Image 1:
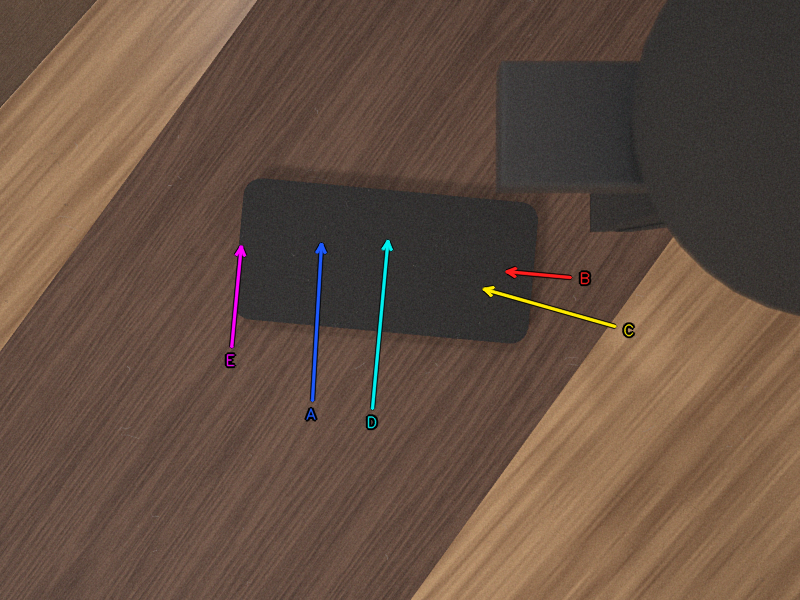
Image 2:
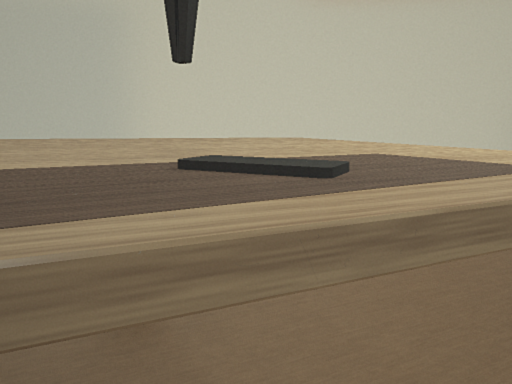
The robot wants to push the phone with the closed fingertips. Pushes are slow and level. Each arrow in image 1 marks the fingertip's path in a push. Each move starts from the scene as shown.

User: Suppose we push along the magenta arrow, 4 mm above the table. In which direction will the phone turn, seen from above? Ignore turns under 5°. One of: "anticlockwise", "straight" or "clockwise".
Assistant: clockwise

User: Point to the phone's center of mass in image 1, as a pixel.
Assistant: [386, 261]

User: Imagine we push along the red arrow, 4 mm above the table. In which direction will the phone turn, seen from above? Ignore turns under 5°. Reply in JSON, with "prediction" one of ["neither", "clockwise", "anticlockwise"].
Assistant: {"prediction": "neither"}

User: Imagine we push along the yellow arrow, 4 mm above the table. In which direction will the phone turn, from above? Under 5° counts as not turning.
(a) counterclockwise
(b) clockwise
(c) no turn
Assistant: c
